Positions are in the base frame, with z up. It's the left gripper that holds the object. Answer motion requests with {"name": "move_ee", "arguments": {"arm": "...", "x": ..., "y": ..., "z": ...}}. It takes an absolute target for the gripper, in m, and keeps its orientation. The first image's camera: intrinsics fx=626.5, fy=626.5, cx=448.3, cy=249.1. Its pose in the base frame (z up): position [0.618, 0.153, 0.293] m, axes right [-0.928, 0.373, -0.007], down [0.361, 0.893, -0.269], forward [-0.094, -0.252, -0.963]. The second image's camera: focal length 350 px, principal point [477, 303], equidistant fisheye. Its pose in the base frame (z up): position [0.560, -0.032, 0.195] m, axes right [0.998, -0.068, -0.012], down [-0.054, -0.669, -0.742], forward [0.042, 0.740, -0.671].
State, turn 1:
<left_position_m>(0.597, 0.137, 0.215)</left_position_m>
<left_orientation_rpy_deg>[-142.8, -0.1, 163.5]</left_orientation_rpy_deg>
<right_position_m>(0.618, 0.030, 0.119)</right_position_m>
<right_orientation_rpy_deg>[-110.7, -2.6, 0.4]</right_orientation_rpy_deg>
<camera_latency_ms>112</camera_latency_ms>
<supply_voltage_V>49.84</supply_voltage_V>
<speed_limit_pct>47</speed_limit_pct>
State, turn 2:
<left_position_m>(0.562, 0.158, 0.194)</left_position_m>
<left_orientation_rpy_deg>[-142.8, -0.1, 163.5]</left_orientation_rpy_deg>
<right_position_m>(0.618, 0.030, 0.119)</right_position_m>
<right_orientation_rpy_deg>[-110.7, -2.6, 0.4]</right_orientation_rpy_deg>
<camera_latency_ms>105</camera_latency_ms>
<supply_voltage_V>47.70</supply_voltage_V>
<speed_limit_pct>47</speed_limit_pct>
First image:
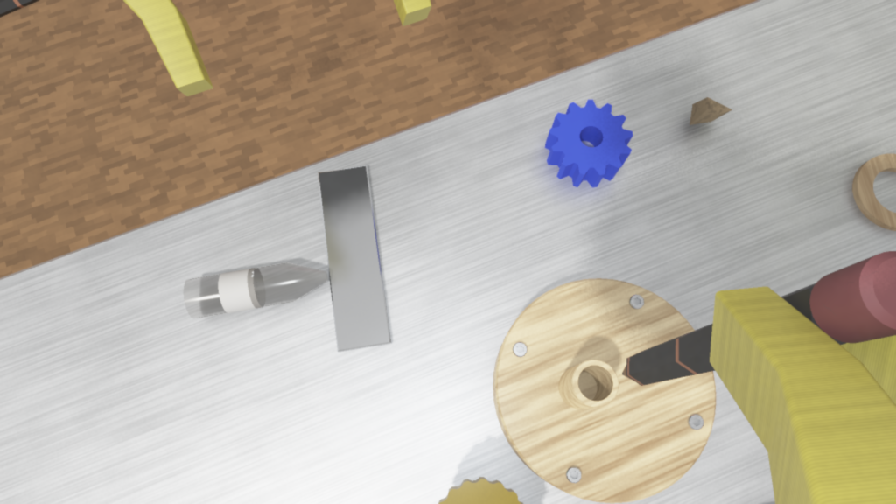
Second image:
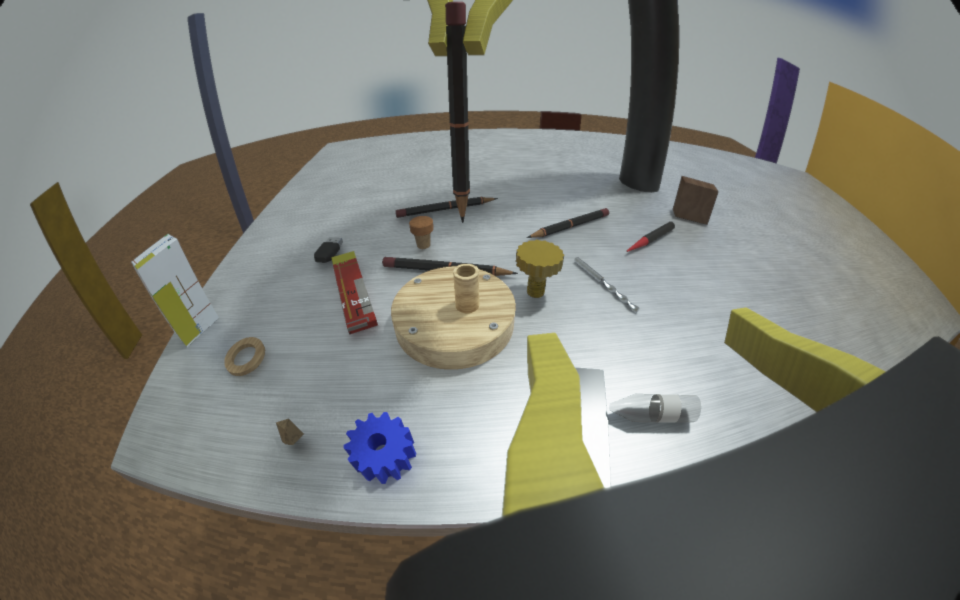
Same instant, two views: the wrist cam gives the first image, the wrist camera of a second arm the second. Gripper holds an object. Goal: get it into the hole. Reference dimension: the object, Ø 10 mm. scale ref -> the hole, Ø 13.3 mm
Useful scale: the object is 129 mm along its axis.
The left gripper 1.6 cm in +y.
{"name": "move_ee", "arguments": {"arm": "left", "x": 0.562, "y": 0.174, "z": 0.194}}
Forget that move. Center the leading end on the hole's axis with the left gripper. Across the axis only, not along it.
{"name": "move_ee", "arguments": {"arm": "left", "x": 0.563, "y": 0.158, "z": 0.194}}
